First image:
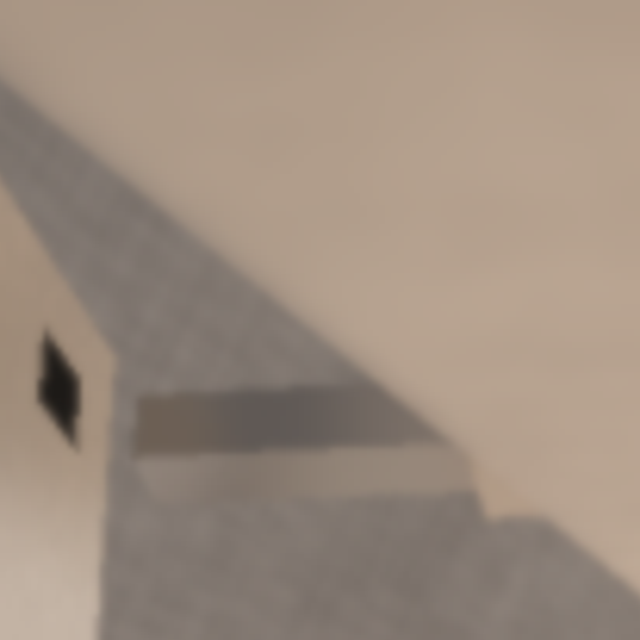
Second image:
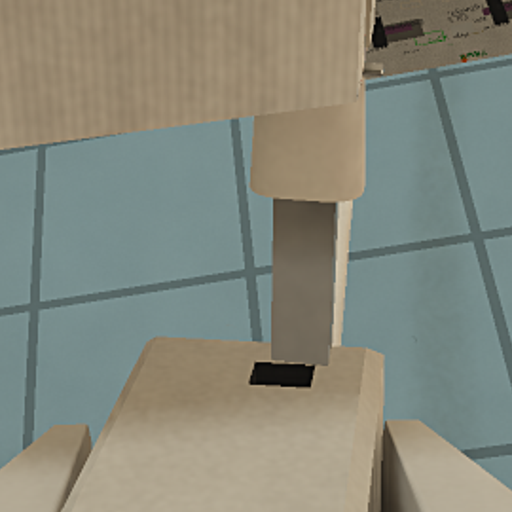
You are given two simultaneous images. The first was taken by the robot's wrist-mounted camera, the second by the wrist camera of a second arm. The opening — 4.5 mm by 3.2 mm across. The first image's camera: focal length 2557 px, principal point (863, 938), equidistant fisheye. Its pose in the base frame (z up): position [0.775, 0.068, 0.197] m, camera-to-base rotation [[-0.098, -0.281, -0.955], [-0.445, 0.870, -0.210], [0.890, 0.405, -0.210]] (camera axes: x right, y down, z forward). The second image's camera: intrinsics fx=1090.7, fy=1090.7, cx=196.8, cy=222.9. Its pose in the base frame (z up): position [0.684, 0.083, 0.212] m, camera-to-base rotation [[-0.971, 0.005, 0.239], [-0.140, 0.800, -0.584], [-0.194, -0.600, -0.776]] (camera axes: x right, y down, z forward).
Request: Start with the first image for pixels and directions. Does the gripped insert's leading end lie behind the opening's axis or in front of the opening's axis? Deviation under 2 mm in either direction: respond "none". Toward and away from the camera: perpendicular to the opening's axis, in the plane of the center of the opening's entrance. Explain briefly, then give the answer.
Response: The first image: tip at (147, 450), opening at (60, 389)
The second image: tip at (301, 353), opening at (282, 374)
Let g be the gap along the axis, d the offset away from the first image's camera, and s the offset downward in the first image
s ≈ 2.7 mm
In the first image it looks 3.1 mm out along the axis: 0.95 g + 0.33 d = 3.1
In the second image it looks 1.4 mm across the axis (right is positive): 0.94 d + 0.35 s = 1.4
Solving: g = 3.1 mm, d = 0.5 mm
Answer: none

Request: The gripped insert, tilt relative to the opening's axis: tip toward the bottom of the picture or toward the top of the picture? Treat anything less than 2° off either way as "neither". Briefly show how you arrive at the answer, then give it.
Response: Tip at (147, 450)
10 mm back along its center line: (407, 438)
If it were straight, that would be at (405, 422)
The difference has a component of 15.9 px toward the bottom of the picture
At about 26.9 px/mm, that's 15.9 / 26.9 = 0.6 mm
Its tail end leans asin(0.6 / 10) = 3° that way, so its tip points toward the top of the picture
Answer: up

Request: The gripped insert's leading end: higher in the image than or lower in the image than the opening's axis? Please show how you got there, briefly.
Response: Tip at (147, 450), opening at (60, 389)
Gap along the axis ≈ 3.1 mm
Pushed straight in, it lands at (71, 459)
Its miss has a component of 70.6 px toward the bottom of the picture
Scale that way ≈ 26.32 px/mm
Offset = 70.6 / 26.32 = 2.7 mm
Answer: lower

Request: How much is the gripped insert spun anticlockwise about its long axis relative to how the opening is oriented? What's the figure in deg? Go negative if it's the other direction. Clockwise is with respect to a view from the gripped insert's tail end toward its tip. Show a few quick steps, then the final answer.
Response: Across its tip, its midline runs from (144, 482) to (151, 419)
Matched to the opening, that would run from (144, 482) to (151, 419)
So it's rolled about 0°
Answer: 0

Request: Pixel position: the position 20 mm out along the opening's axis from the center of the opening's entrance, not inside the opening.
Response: (581, 332)

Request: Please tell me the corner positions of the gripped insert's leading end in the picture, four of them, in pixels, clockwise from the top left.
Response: (137, 395), (164, 442), (158, 504), (131, 458)

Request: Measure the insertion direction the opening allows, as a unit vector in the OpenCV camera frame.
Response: [-1.00, 0.07, 0.04]

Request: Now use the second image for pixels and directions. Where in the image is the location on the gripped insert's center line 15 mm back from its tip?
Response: (307, 152)

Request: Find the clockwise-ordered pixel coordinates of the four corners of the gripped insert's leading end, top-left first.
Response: (276, 340), (332, 345), (328, 366), (270, 360)

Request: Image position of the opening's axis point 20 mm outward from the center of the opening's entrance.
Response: (273, 109)

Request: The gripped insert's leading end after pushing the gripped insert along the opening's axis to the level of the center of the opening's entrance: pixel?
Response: (302, 391)

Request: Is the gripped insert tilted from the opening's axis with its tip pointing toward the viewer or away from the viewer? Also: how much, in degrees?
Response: away, 3°

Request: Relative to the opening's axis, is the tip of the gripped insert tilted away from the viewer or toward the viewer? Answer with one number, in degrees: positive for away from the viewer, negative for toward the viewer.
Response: 3
